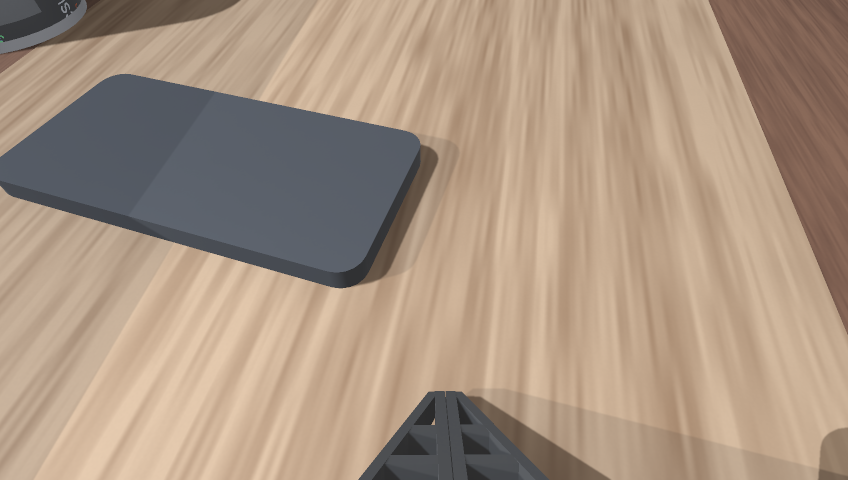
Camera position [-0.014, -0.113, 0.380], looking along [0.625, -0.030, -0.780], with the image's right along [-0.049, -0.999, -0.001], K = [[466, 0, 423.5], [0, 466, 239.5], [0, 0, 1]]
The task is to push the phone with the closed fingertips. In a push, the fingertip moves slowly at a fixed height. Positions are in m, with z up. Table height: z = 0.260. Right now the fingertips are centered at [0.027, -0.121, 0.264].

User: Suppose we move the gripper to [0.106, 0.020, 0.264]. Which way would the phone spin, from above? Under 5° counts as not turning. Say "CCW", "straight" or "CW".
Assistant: straight
